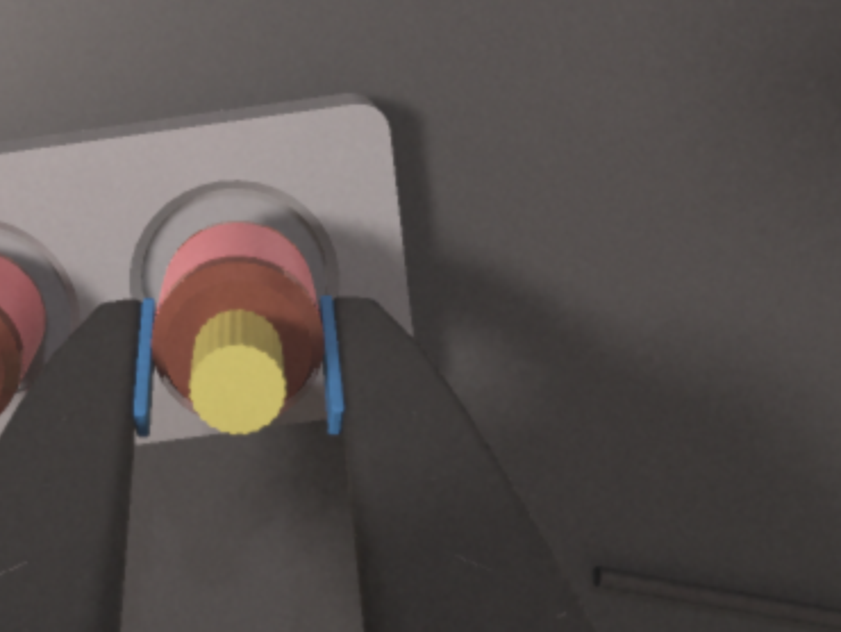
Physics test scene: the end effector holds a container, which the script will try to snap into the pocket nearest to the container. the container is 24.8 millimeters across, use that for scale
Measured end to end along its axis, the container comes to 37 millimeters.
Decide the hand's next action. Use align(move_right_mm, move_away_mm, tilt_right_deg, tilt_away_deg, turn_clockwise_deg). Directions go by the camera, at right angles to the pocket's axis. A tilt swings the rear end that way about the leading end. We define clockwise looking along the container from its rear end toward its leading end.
align(-0.6, 2.4, 0, 0, 0)
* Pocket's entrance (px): (234, 282)
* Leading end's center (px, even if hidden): (238, 288)
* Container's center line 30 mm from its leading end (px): (237, 365)
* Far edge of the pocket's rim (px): (234, 370)
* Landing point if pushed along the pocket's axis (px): (237, 269)
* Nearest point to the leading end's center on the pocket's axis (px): (234, 302)
